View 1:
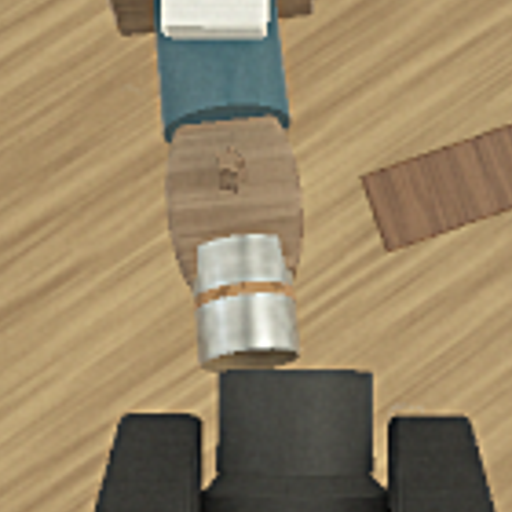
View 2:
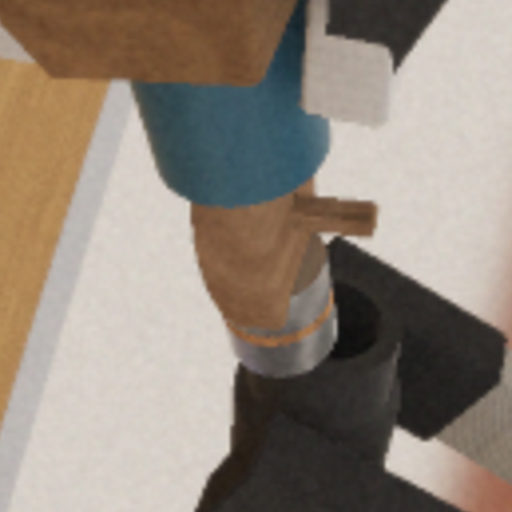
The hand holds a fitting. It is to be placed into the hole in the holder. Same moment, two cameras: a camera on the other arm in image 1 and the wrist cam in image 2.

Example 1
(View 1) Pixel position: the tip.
(250, 361)

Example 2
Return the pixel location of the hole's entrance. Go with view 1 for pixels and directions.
(295, 372)

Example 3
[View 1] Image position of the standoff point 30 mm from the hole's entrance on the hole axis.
(296, 63)

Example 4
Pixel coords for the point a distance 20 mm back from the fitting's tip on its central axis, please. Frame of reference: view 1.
(230, 165)

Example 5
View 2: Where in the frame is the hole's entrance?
(328, 319)

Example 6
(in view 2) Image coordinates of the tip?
(283, 335)

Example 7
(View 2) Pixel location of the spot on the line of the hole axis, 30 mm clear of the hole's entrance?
(363, 55)

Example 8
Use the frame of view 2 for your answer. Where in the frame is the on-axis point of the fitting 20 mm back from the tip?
(250, 182)

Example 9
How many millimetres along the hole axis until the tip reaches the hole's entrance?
1.1 mm

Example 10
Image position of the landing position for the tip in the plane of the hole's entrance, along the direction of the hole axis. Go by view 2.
(283, 343)

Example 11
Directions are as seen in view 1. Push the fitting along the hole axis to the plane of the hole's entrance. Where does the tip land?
(250, 373)

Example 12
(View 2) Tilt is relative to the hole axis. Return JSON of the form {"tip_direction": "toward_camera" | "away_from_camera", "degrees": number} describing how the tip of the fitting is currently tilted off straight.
{"tip_direction": "away_from_camera", "degrees": 5.4}

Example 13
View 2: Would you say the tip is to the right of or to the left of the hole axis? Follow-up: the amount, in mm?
4.0 mm left

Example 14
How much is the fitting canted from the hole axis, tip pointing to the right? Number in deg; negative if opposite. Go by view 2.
10.6

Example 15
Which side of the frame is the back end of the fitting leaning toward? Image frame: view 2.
Left

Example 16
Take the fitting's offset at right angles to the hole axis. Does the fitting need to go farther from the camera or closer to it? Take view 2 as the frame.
Farther from the camera, by 3.9 mm.

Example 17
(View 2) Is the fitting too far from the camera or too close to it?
Too close to the camera, by 3.9 mm.
